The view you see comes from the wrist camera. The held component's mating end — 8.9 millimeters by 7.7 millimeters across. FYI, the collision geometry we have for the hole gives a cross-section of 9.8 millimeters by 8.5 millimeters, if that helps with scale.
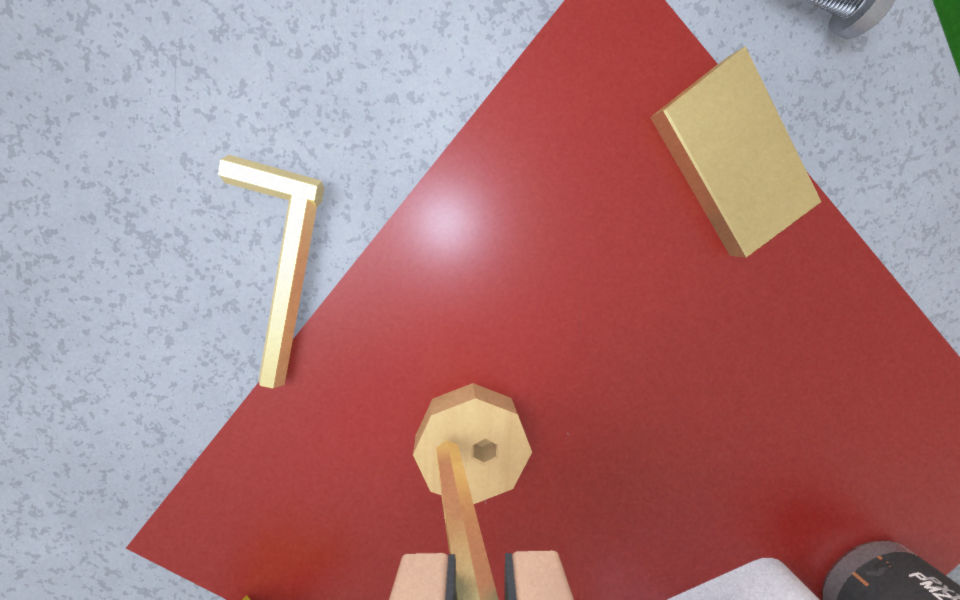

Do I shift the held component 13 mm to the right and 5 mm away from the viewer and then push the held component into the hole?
Not yet. Tilt the held component's rear end 6.0° to the left and 4.3° away from the viewer, pivoting on its leading end. Roll it 2.9° clockwise, as seen from its rear end. Then make that move, and push it straight in.
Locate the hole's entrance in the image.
(485, 452)
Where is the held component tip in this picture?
(447, 451)
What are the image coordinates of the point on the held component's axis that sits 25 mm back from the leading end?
(456, 496)
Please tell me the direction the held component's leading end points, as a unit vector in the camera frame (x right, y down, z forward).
[-0.19, -0.13, 0.97]
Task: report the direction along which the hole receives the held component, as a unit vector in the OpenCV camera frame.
[-0.09, -0.21, 0.97]
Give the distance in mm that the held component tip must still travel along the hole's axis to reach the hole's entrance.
4 mm
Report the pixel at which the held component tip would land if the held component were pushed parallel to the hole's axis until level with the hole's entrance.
(447, 444)
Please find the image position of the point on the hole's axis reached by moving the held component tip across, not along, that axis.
(486, 459)
